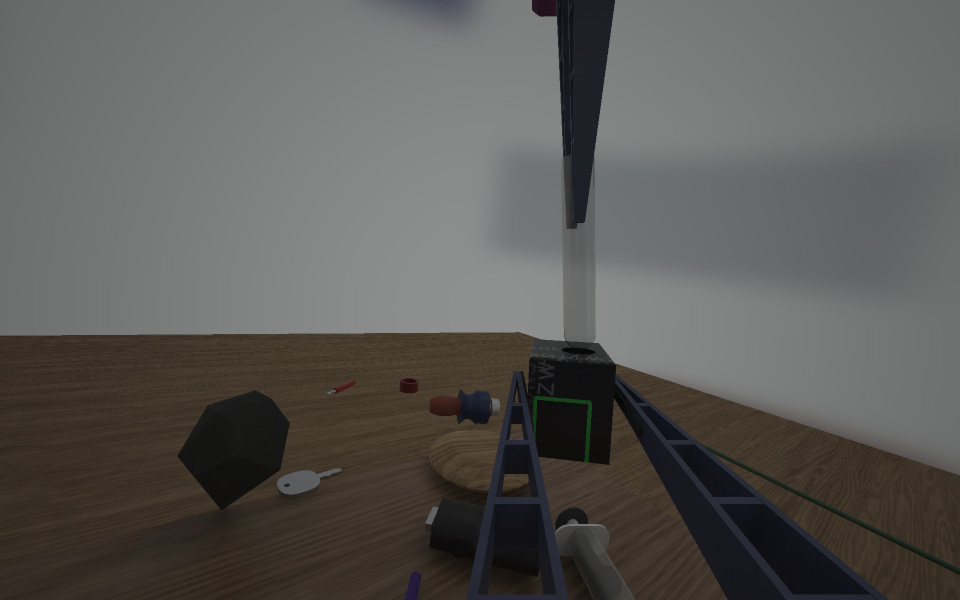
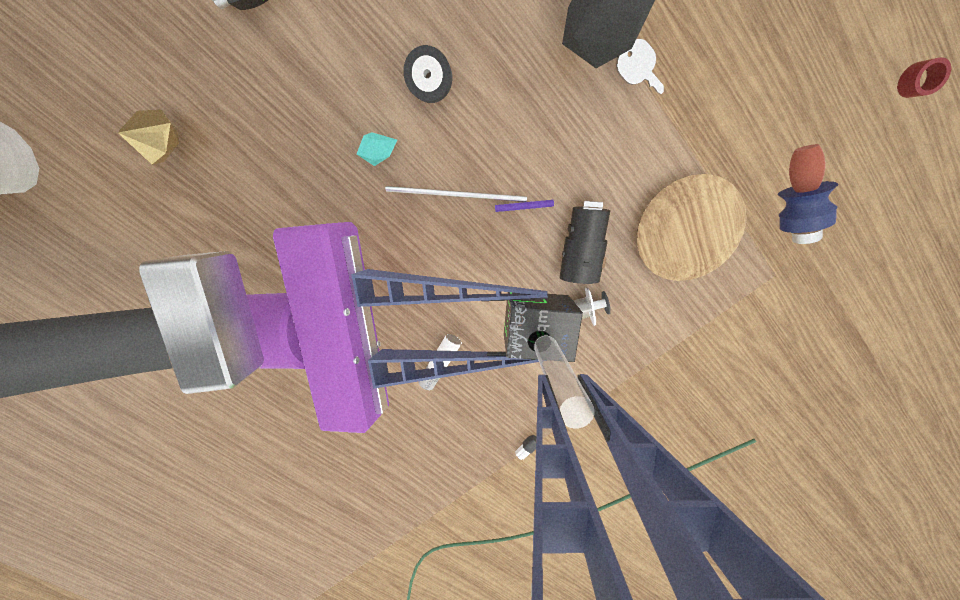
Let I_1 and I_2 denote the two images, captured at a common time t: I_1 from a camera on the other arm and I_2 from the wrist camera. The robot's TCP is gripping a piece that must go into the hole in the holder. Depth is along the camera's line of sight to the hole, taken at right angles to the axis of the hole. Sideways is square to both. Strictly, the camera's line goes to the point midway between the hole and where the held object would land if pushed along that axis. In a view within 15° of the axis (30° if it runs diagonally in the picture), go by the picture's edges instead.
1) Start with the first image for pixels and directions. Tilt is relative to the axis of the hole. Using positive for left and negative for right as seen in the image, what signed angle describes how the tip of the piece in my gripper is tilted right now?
-4°

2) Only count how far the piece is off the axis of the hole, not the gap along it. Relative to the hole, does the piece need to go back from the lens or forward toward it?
Forward toward the lens, 3.0 mm.

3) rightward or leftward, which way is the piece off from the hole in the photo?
rightward

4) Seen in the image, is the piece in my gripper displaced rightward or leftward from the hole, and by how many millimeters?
Rightward, 0.6 mm
